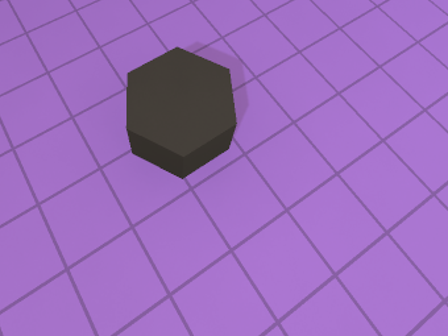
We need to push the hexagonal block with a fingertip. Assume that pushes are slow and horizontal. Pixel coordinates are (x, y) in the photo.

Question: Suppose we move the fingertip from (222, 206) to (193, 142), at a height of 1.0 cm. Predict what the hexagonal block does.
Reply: It slides along with almost no turn.
